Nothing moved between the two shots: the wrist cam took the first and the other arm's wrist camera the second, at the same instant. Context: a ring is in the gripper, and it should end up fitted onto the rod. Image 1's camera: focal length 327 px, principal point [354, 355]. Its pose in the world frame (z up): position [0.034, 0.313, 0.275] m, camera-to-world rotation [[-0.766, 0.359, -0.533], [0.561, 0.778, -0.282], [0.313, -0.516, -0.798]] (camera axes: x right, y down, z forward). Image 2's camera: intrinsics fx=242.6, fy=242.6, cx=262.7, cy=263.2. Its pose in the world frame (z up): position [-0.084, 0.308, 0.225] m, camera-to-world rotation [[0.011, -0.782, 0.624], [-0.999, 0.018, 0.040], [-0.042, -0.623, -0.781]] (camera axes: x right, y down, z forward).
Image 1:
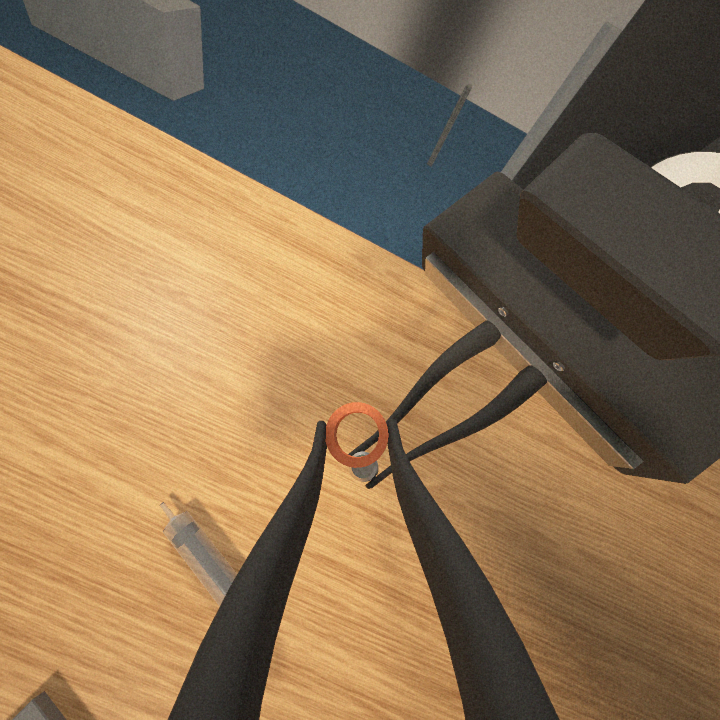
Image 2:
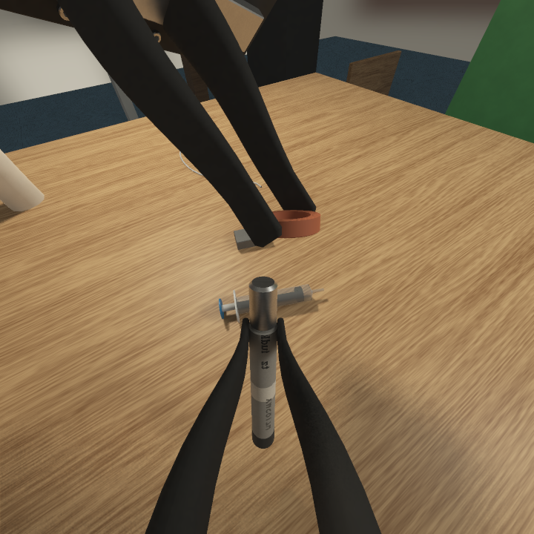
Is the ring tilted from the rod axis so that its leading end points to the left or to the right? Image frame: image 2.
Right
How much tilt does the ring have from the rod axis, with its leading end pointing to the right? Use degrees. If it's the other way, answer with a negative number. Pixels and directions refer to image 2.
2.9
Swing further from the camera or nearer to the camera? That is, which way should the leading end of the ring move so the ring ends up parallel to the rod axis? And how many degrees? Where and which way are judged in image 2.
4.8° further
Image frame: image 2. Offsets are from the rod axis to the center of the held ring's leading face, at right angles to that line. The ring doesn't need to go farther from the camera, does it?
Yes, it does.
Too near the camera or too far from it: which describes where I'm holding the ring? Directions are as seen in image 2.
Too near the camera.
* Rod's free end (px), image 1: [362, 466]
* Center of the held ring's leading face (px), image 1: [357, 434]
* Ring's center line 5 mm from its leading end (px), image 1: [356, 434]
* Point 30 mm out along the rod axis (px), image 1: [358, 464]
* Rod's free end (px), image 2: [263, 281]
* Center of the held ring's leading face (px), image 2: [288, 230]
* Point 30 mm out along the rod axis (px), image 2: [263, 211]
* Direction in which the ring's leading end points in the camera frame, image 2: [0.05, 0.93, 0.36]
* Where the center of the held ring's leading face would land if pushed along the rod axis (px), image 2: [285, 289]
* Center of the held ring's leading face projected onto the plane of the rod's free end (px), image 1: [361, 440]
